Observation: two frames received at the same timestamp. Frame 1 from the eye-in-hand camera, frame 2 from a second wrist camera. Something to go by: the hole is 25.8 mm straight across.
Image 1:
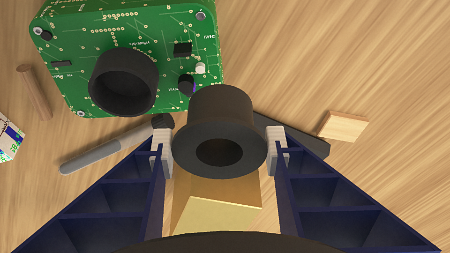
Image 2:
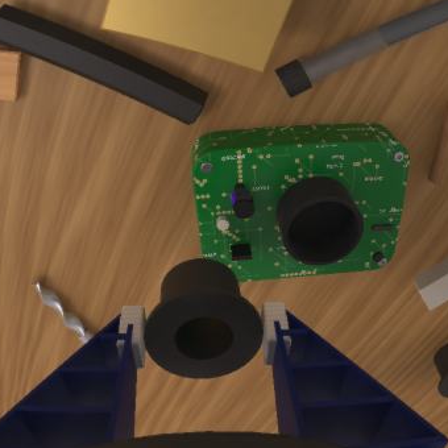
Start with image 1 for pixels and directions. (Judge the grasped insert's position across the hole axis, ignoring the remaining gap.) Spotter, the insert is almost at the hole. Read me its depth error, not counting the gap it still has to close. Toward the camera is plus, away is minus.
+17.6 mm

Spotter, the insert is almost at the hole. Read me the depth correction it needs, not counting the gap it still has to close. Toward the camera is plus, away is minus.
-17.6 mm

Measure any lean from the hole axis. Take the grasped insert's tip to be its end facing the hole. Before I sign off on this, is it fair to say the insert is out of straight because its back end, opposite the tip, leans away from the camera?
Yes

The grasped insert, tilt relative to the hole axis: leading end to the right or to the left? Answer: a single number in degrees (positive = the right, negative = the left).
1
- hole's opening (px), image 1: [122, 94]
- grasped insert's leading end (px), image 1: [220, 107]
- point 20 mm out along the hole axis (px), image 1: [113, 126]
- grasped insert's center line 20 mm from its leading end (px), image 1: [219, 148]
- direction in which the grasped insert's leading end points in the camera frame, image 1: [0.01, -0.76, 0.65]
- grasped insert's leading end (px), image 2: [200, 291]
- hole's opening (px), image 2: [324, 233]
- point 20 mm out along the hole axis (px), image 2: [338, 269]
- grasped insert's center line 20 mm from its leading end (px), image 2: [203, 334]
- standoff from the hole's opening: 18.9 mm
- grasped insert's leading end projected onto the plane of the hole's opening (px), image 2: [198, 255]
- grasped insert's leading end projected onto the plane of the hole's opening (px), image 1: [220, 77]

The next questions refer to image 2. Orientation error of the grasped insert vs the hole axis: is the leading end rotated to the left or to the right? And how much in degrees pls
left, 2°

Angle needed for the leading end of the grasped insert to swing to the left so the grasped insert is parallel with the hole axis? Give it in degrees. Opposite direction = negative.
-2
